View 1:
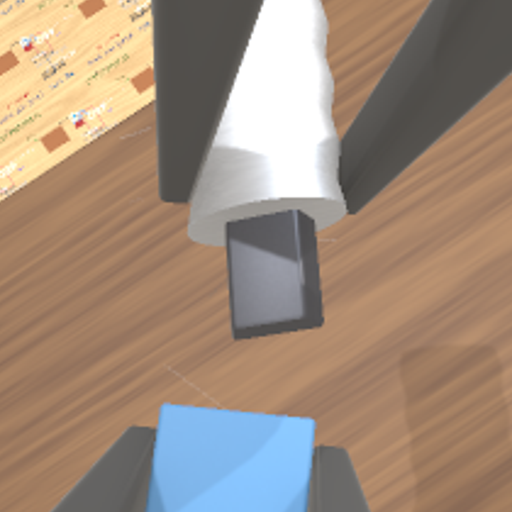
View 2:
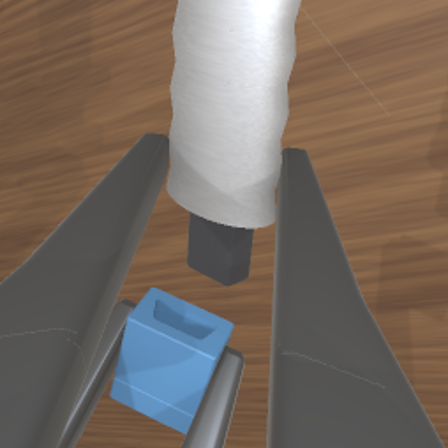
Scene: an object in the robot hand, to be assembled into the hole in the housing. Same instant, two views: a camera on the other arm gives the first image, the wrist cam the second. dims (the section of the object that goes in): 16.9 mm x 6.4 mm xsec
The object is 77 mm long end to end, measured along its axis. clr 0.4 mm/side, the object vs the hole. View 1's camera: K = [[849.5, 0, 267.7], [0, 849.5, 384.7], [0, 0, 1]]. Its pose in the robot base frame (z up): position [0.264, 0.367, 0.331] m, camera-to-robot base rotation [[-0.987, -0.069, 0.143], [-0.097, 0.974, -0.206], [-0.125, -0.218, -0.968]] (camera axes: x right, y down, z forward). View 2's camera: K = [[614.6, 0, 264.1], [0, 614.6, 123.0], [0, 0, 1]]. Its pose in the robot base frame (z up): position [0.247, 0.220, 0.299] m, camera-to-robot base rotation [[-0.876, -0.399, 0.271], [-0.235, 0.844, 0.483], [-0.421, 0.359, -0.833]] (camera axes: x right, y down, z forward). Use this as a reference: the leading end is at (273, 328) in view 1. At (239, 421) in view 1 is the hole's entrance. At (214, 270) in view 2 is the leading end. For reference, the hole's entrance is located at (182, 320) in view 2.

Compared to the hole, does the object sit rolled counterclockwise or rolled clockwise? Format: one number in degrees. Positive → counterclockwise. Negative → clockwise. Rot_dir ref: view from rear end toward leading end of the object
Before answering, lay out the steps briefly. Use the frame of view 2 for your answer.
Across its leading end, its midline runs from (189, 257) to (240, 283)
Matched to the hole, that would run from (185, 262) to (244, 278)
So it's rolled about 16° clockwise
So: -16
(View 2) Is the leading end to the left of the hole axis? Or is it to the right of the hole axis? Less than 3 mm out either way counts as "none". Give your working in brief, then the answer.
Leading end at (214, 270), hole at (182, 320)
Gap along the axis ≈ 17.4 mm
Pushed straight in, it lands at (198, 322)
Its miss has a component of 16.3 px right
Scale that way ≈ 3.88 px/mm
Offset = 16.3 / 3.88 = 4.2 mm
So: right
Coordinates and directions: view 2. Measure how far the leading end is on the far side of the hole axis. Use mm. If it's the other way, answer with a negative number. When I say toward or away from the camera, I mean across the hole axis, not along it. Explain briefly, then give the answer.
View 2: leading end at (214, 270), hole at (182, 320)
View 1: leading end at (273, 328), hole at (239, 421)
Let g be the gap along the axis, d the offset away from view 2's camera, and s the offset to the right in view 2
s ≈ 4.2 mm
In view 2 it looks 13.2 mm out along the axis: 0.72 g + 0.69 d - 0.01 s = 13.2
In view 1 it looks 16.5 mm out along the axis: 0.97 g - 0.23 d - 0.04 s = 16.5
Solving: g = 17.4 mm, d = 1.0 mm
So: 1.0
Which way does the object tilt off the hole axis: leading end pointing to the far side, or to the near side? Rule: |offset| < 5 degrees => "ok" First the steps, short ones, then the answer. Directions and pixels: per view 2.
If it were straight, the object would be seen about 51° from end-on
It's seen about 53° from end-on
Its rear end leans 53 - 51 = 2° to the far side, so its leading end points to the near side
So: ok
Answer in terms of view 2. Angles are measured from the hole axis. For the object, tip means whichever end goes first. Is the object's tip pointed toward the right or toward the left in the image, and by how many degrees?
Toward the right, 10°
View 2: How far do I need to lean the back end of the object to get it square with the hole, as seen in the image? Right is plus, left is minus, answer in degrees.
10°
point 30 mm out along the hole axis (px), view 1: (259, 255)
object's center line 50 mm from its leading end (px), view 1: (254, 77)
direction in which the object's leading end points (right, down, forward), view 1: [0.07, 0.96, -0.26]
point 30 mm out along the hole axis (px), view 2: (209, 227)
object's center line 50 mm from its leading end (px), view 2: (229, 79)
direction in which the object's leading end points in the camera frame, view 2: [-0.10, 0.91, 0.40]
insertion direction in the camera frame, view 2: [-0.27, 0.87, 0.42]
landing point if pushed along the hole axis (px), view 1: (262, 426)
